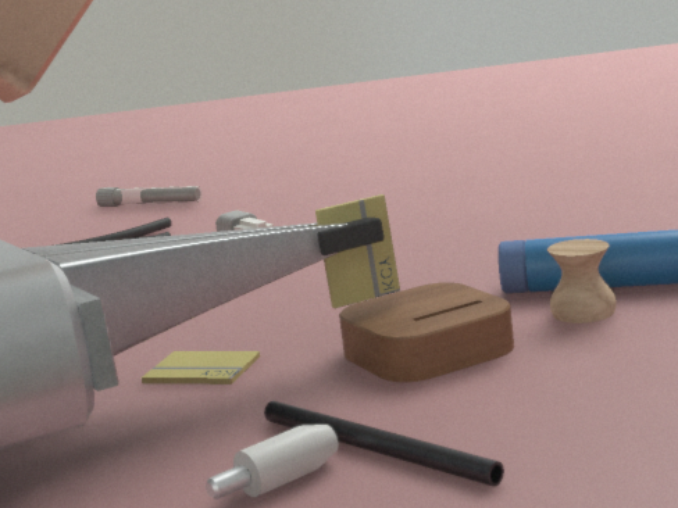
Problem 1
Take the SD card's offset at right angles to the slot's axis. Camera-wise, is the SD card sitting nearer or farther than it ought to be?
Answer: farther
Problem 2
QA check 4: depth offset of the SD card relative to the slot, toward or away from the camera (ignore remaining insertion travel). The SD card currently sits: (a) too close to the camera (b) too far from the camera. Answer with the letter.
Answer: b
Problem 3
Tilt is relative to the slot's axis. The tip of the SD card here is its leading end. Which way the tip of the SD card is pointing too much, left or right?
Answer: It points too much to the right.
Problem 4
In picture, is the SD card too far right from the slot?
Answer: No
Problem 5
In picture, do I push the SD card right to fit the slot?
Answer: Yes
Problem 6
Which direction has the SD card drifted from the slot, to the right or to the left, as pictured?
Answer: It has drifted to the left.
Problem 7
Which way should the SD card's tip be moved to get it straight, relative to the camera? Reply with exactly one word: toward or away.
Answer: away
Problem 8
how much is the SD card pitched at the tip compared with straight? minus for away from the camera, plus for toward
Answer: +5°
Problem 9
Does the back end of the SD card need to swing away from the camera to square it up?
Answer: No
